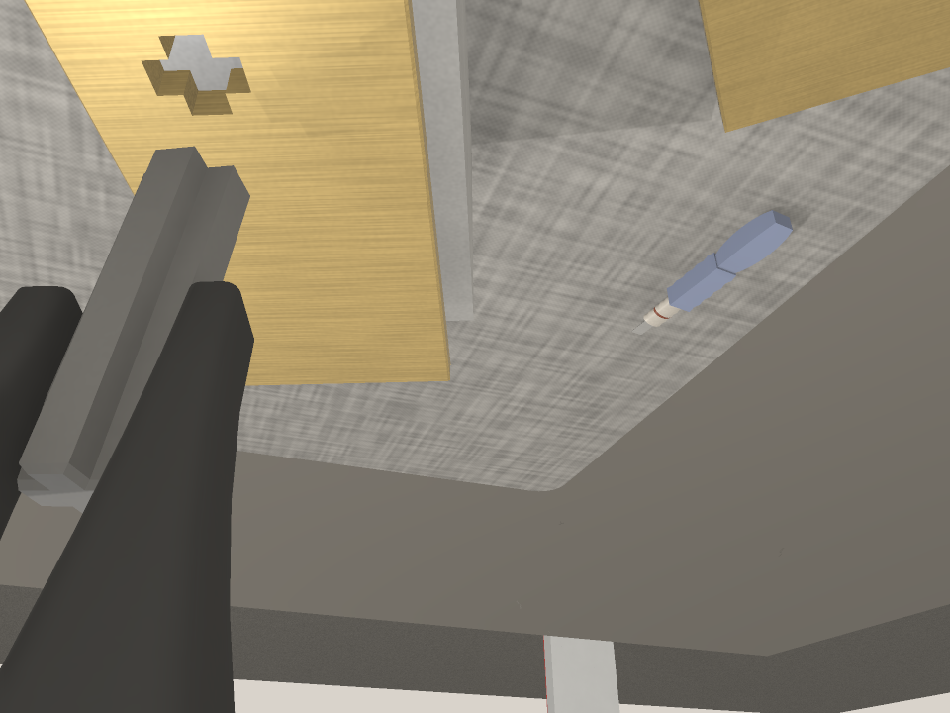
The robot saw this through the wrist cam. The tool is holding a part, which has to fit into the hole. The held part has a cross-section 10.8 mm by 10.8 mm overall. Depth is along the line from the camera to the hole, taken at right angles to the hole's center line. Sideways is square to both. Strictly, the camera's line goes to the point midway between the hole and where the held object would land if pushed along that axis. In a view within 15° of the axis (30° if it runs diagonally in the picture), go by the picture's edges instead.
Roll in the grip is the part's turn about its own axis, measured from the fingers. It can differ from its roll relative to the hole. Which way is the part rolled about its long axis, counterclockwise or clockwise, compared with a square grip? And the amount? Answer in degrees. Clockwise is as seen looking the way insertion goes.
counterclockwise, 8 degrees

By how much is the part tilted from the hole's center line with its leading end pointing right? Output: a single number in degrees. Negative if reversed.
5

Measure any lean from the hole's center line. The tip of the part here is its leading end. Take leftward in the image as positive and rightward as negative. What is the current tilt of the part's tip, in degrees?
-5°

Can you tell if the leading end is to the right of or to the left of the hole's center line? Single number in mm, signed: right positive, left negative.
3

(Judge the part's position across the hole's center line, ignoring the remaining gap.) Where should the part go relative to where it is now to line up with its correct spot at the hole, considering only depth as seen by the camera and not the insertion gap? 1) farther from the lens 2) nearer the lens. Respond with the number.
2

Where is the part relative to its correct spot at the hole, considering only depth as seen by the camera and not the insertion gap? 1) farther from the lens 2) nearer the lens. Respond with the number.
1

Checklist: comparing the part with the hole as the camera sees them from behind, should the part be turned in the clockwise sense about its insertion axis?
Yes

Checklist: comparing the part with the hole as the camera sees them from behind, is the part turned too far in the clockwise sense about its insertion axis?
No
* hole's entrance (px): [197, 77]
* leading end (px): [199, 180]
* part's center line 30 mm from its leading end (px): [111, 410]
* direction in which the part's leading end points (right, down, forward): [0.08, -0.82, 0.56]
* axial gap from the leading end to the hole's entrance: 10 mm
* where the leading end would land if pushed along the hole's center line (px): [214, 117]
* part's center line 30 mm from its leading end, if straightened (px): [144, 417]
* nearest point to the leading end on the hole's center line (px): [180, 141]
